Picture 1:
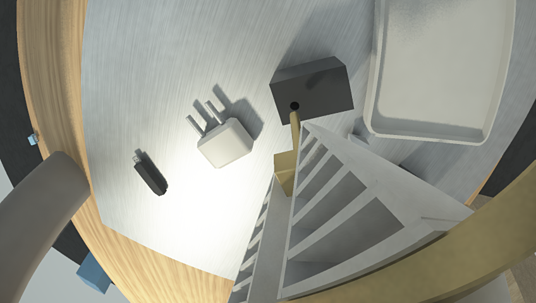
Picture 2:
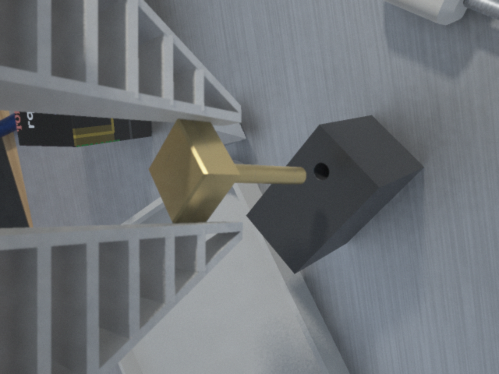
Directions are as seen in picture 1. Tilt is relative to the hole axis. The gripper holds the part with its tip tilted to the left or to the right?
The tip is tilted to the left.

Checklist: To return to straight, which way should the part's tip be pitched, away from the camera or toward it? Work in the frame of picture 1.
The tip should be pitched 15° away from the camera.

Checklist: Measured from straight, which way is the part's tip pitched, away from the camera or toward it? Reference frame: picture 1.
The tip is pitched 15° toward the camera.

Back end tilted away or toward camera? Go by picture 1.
away

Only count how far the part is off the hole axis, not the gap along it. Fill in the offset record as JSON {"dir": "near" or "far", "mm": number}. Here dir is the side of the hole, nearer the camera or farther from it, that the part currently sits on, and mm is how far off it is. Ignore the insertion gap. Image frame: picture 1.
{"dir": "far", "mm": 0.7}

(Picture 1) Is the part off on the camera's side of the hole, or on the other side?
the other side

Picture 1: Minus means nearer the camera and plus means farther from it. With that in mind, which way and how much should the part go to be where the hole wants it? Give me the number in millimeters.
-0.7 mm
